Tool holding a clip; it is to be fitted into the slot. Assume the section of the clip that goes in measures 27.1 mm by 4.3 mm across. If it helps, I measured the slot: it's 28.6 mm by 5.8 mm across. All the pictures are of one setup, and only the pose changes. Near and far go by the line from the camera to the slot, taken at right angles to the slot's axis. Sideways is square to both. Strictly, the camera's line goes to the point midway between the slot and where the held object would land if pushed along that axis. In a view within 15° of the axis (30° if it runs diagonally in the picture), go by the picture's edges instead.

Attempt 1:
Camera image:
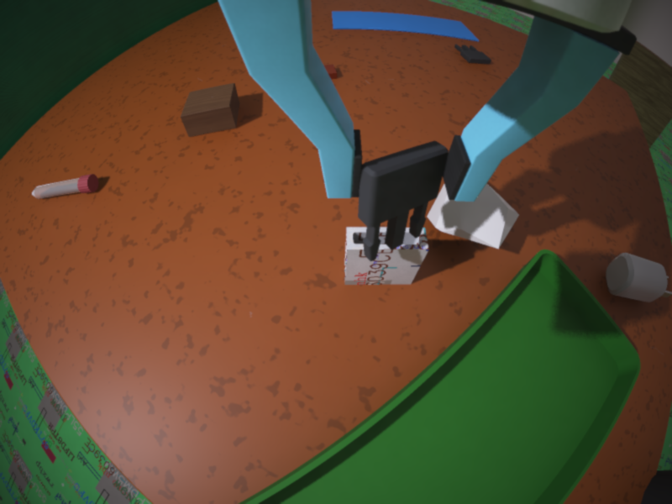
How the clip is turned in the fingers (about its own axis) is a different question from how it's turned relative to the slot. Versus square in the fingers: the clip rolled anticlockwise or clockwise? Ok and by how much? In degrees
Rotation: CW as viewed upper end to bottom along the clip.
Anticlockwise, 32°
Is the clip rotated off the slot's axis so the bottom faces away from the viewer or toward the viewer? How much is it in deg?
Toward, 12°
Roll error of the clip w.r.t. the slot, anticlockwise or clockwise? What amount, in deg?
Anticlockwise, 32°
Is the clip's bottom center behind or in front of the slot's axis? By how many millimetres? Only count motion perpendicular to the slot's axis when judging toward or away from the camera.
In front, 7.3 mm
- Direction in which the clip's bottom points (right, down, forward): [0.01, 0.66, 0.75]

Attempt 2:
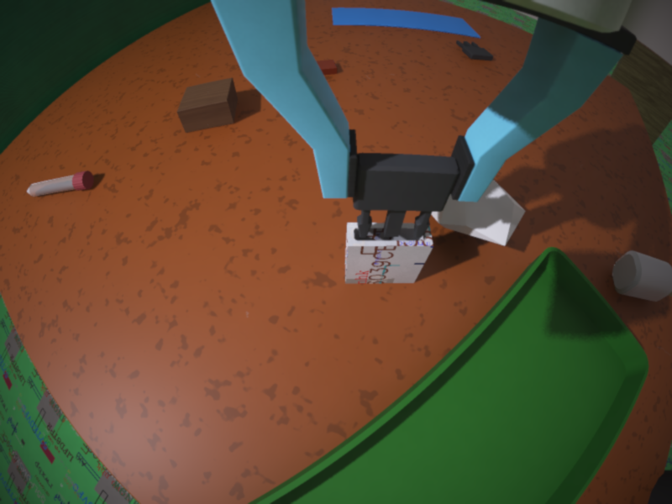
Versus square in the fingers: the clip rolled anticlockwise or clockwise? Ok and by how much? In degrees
0°
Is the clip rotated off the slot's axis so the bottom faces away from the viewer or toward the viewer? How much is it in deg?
0°
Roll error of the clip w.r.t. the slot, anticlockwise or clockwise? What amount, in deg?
0°
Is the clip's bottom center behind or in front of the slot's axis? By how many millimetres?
0.0 mm
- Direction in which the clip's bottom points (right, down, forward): [0.00, 0.49, 0.87]

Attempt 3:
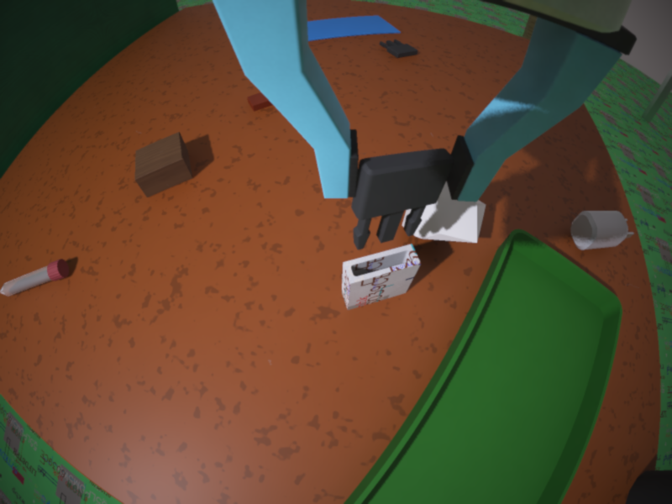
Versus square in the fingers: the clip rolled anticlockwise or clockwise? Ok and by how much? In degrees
Anticlockwise, 21°
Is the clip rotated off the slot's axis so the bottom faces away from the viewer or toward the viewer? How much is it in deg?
Toward, 7°
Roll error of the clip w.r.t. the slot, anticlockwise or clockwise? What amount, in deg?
Anticlockwise, 4°
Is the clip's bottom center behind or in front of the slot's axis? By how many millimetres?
In front, 1.2 mm
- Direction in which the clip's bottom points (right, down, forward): [-0.09, 0.56, 0.82]

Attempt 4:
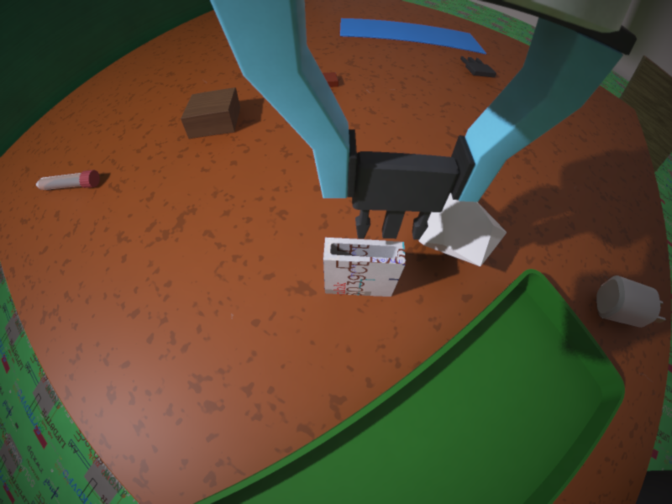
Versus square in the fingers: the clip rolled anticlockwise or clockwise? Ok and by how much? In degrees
0°
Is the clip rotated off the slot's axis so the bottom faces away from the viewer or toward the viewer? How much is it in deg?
Toward, 1°
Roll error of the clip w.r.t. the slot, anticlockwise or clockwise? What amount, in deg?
Anticlockwise, 3°
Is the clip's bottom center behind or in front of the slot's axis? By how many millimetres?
Behind, 2.6 mm
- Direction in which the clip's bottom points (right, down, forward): [-0.03, 0.51, 0.86]

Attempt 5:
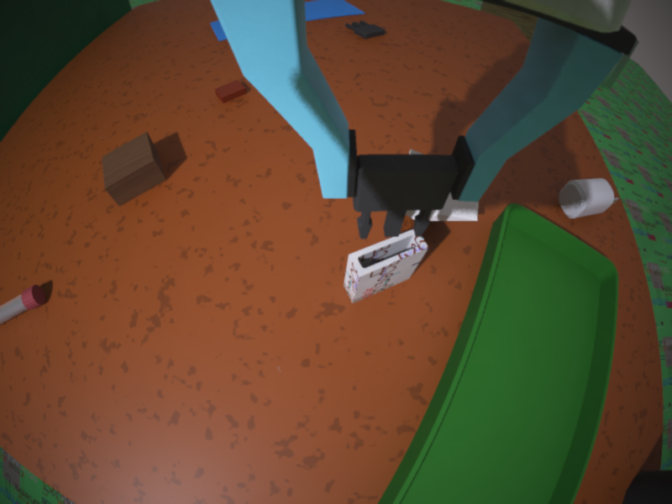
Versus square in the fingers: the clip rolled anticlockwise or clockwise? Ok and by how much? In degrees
Anticlockwise, 3°
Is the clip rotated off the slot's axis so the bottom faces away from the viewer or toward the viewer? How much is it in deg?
Toward, 1°
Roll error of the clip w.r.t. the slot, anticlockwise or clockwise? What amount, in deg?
Clockwise, 21°
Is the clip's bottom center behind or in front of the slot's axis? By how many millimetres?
Behind, 0.6 mm
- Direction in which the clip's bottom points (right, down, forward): [0.00, 0.49, 0.87]

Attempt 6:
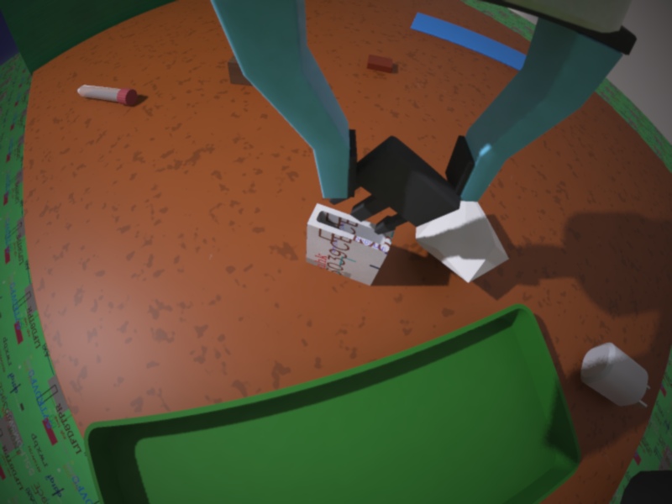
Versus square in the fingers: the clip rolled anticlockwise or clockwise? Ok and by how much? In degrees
Clockwise, 22°
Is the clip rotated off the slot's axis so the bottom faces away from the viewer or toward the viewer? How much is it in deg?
Away, 4°
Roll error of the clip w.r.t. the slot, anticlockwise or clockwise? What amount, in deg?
Anticlockwise, 1°
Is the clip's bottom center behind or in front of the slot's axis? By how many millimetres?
Behind, 2.2 mm
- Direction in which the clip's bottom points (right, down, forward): [-0.50, 0.23, 0.84]

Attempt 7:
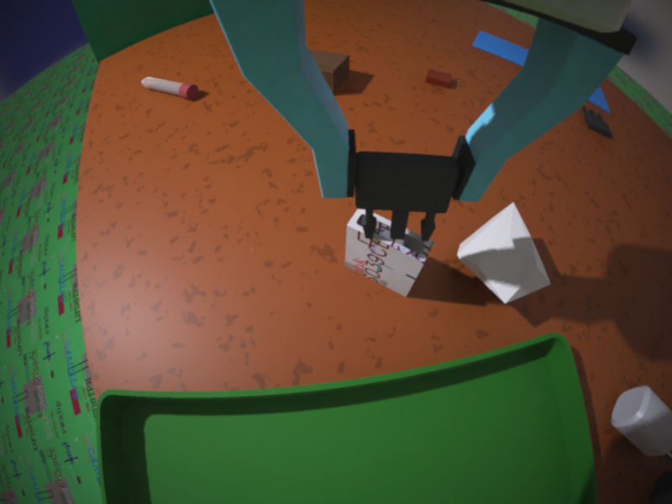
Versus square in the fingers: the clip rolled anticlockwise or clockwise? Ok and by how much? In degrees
Clockwise, 6°
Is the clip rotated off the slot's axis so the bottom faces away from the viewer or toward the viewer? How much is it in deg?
Toward, 1°
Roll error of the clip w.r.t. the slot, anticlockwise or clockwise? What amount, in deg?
Anticlockwise, 24°
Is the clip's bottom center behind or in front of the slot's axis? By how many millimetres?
In front, 0.9 mm
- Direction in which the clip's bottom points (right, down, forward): [0.07, 0.53, 0.85]

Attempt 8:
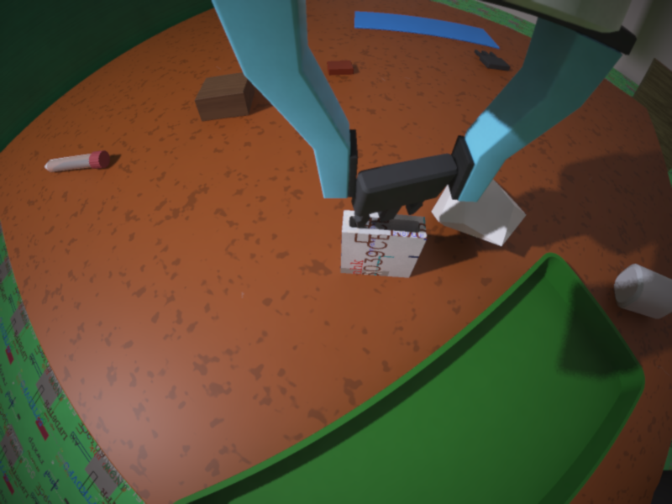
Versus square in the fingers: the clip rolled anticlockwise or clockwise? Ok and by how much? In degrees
Anticlockwise, 16°
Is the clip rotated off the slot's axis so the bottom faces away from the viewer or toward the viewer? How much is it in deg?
Away, 16°
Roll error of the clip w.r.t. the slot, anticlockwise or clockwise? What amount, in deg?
Anticlockwise, 22°
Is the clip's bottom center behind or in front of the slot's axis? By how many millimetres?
Behind, 2.6 mm
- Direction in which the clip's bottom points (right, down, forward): [-0.05, 0.23, 0.97]
